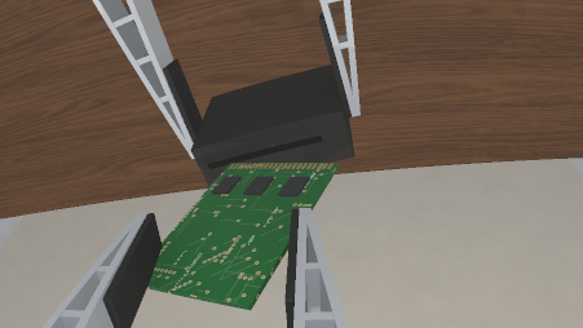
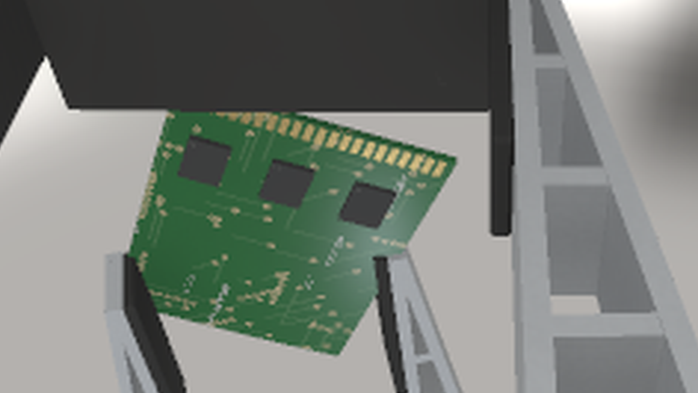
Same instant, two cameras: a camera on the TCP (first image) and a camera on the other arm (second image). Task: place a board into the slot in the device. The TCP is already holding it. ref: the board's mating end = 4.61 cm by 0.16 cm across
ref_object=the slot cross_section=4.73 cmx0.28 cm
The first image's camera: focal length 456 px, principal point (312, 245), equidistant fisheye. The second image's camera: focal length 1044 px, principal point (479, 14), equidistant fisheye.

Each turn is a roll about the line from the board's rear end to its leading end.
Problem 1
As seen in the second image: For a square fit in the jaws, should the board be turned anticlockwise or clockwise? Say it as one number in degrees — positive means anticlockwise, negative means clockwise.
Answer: 14.6

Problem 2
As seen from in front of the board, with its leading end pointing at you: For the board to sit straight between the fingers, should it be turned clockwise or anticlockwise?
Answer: anticlockwise

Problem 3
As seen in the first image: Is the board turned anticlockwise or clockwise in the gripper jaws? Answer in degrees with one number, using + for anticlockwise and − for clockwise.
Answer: 14.6
